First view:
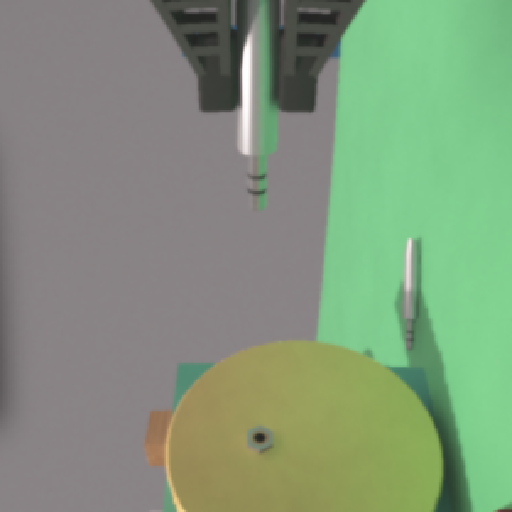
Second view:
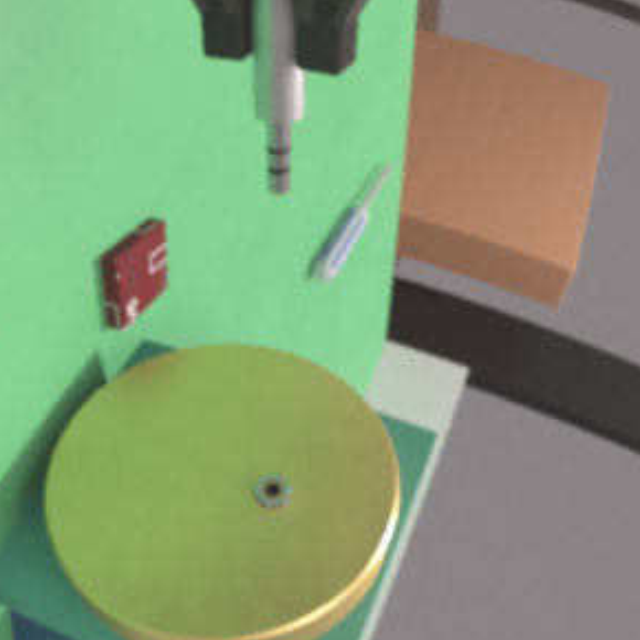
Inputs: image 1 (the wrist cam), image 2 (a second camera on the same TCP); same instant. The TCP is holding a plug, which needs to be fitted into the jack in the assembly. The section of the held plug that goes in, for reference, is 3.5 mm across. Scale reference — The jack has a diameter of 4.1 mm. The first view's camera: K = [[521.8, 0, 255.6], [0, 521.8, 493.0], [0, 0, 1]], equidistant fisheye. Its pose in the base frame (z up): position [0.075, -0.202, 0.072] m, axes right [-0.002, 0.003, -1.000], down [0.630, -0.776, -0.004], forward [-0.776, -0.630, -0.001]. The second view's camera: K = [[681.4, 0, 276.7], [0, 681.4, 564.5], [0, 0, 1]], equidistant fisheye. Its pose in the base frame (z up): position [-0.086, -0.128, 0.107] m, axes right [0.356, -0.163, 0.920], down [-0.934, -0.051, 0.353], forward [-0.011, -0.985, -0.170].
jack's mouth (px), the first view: (259, 437)
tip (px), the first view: (256, 208)
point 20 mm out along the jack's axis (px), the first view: (260, 402)
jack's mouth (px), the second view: (272, 489)
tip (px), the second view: (278, 191)
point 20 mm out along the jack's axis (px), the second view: (272, 443)
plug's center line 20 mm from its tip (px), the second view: (278, 76)
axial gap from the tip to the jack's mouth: 87.5 mm
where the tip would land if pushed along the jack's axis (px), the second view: (277, 491)
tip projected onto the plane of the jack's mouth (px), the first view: (256, 437)

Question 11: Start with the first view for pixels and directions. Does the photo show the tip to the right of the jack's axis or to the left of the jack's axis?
left
